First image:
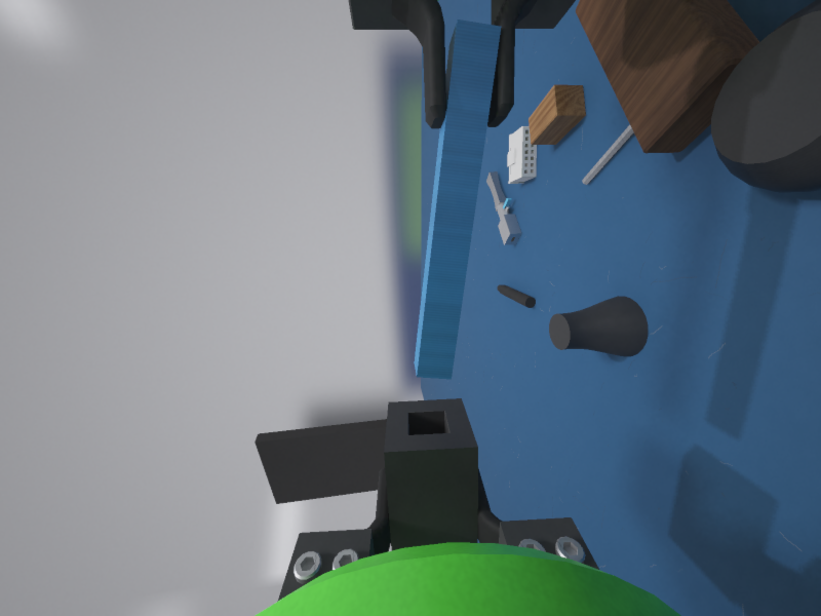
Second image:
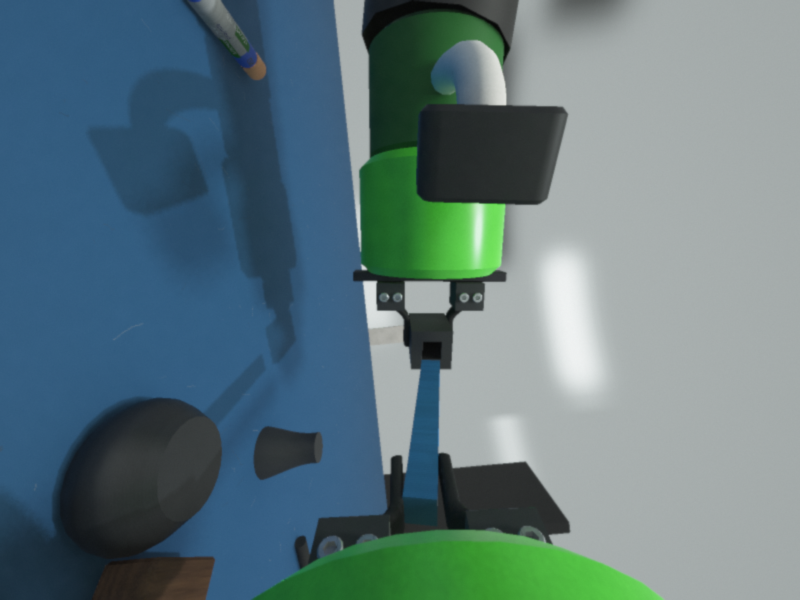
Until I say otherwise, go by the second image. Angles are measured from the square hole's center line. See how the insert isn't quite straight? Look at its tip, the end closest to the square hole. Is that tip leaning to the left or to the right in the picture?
Right
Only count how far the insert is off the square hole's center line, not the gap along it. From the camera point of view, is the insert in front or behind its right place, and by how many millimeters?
Behind, 3.0 mm
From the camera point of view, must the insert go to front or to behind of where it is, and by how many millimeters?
To front, 3.0 mm
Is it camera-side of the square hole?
No.
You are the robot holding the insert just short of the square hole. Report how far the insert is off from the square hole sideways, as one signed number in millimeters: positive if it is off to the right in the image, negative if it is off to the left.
-2.8 mm
